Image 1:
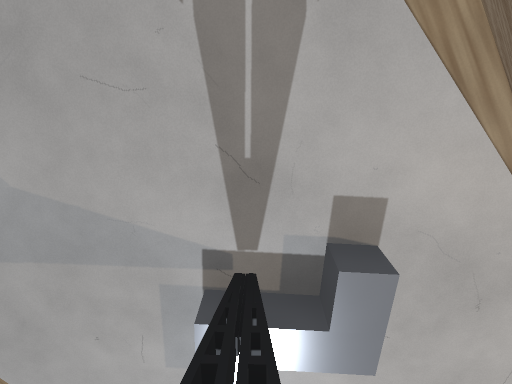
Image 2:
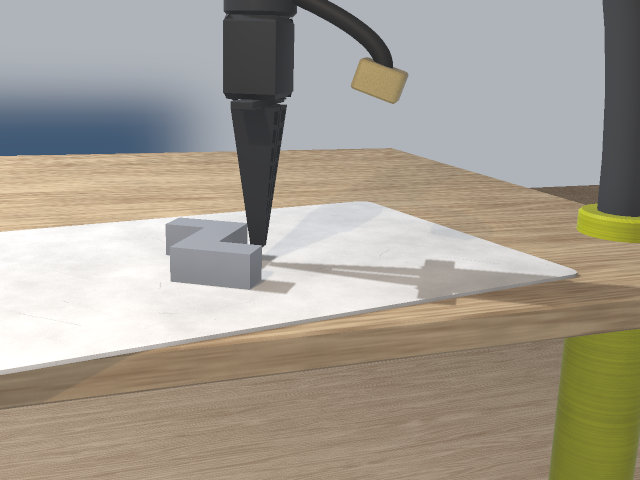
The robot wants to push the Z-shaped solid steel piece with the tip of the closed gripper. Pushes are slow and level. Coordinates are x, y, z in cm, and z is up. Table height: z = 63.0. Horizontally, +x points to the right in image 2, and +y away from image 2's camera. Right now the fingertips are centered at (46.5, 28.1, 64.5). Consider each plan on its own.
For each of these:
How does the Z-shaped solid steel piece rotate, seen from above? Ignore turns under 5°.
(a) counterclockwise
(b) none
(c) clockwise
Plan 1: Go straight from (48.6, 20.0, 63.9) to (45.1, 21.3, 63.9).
c
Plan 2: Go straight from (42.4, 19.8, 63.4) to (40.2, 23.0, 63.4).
c
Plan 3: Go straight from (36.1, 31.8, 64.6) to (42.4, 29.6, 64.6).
c
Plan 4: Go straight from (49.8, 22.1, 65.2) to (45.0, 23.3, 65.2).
c
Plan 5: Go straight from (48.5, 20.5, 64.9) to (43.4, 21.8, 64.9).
c
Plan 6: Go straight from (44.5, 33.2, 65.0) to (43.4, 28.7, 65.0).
b
